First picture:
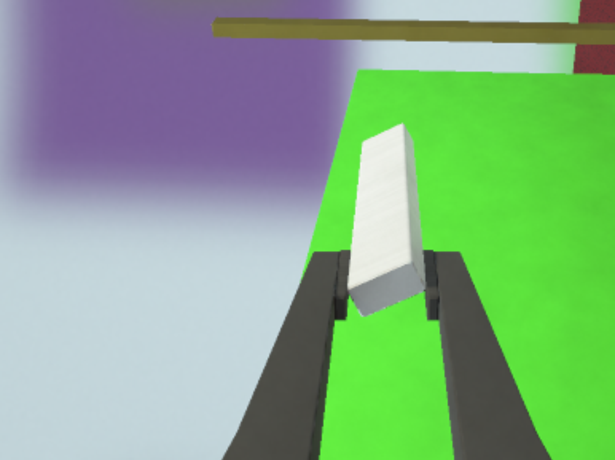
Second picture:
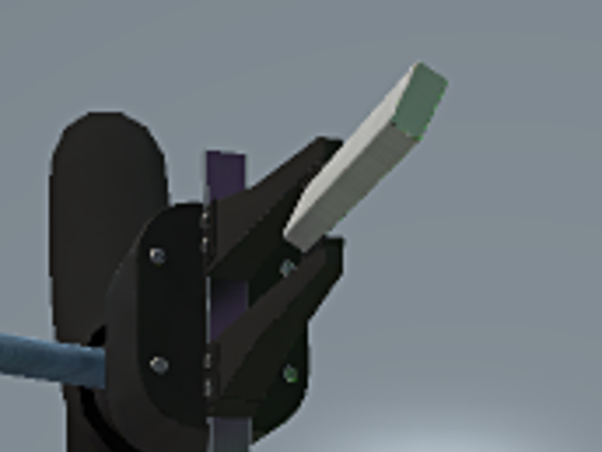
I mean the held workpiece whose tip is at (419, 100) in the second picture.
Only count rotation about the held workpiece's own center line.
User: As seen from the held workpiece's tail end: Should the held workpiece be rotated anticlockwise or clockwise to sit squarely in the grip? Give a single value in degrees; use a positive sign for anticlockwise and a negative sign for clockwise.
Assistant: -26

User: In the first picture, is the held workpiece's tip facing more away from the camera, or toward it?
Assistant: Away

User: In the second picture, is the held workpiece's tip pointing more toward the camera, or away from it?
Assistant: Toward
